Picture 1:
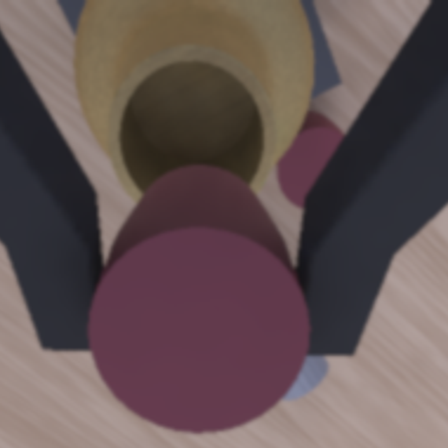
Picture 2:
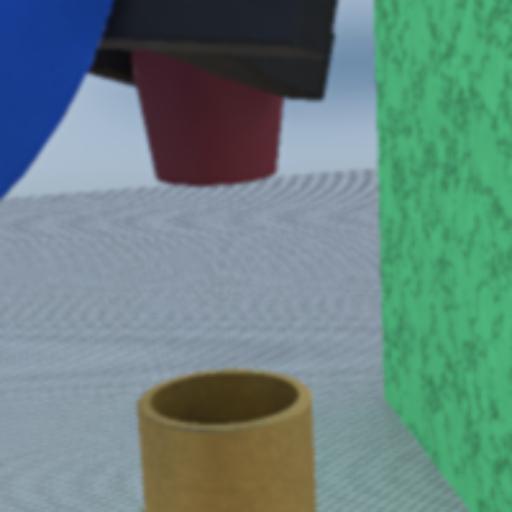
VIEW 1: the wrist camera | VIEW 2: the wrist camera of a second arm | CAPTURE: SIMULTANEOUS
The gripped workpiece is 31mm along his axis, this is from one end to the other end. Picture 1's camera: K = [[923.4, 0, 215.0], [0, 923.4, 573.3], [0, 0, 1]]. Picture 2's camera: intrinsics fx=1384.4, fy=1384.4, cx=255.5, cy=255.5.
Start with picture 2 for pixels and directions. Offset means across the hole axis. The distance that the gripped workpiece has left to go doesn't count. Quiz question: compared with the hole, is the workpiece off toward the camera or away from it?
Away from it

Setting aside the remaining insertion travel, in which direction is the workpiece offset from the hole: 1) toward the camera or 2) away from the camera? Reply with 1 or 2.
2
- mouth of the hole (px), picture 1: (191, 141)
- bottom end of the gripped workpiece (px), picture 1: (199, 237)
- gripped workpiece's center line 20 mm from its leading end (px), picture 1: (199, 298)
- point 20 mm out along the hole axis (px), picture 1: (190, 180)
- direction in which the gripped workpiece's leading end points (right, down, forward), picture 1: [-0.01, -0.65, 0.76]
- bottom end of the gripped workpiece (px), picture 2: (216, 173)
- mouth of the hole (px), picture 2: (224, 397)
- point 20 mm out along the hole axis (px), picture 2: (217, 277)
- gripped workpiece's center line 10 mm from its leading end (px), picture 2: (212, 110)
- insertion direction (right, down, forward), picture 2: [0.05, 0.97, 0.25]
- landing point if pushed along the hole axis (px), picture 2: (228, 390)
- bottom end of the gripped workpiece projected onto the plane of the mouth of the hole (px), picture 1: (200, 158)
